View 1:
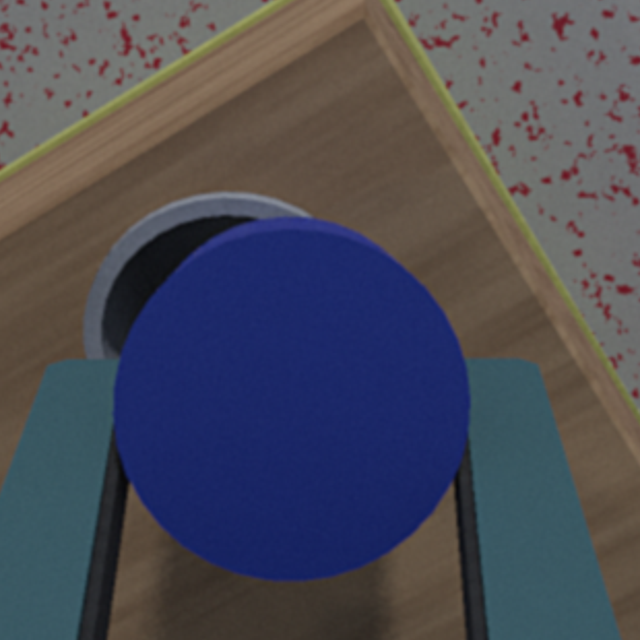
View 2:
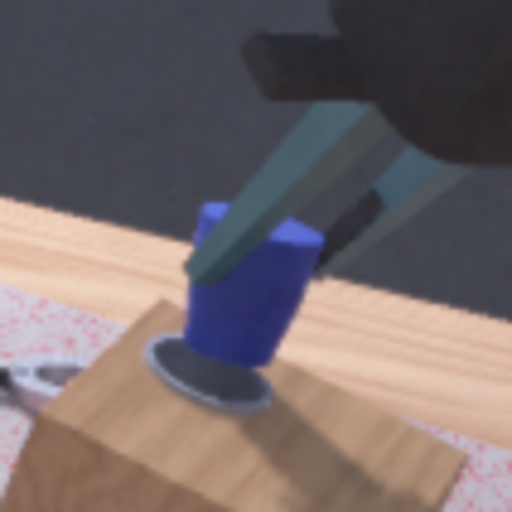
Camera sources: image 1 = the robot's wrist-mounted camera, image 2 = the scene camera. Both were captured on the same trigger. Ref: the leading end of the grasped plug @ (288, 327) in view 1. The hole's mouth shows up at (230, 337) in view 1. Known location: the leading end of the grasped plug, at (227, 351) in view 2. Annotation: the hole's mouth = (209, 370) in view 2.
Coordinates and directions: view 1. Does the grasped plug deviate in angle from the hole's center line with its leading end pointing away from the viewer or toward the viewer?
away
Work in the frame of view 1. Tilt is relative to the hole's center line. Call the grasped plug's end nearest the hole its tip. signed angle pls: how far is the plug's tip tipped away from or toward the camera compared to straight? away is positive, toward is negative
+12°
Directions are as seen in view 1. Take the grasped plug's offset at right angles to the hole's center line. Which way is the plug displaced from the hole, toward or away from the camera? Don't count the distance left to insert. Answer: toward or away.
toward
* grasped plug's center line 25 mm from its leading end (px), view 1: (291, 394)
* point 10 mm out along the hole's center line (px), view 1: (223, 383)
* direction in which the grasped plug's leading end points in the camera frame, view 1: [-0.03, -0.06, 1.00]
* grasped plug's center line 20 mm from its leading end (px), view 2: (252, 262)
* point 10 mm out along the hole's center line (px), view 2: (227, 330)
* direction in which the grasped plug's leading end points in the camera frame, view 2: [-0.25, 0.91, 0.33]
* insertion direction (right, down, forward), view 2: [-0.35, 0.80, 0.48]
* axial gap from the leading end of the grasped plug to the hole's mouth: 3.1 mm
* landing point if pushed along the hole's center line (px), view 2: (221, 363)
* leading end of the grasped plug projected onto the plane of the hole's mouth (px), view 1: (288, 315)
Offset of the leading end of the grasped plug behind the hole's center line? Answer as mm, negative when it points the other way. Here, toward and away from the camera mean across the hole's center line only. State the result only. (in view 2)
6.0
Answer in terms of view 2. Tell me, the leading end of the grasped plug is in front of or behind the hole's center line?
behind
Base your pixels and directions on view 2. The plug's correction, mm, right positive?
-1.9 mm
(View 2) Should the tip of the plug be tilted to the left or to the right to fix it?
The tip should be tilted to the left.
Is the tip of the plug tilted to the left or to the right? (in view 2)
The tip is tilted to the right.
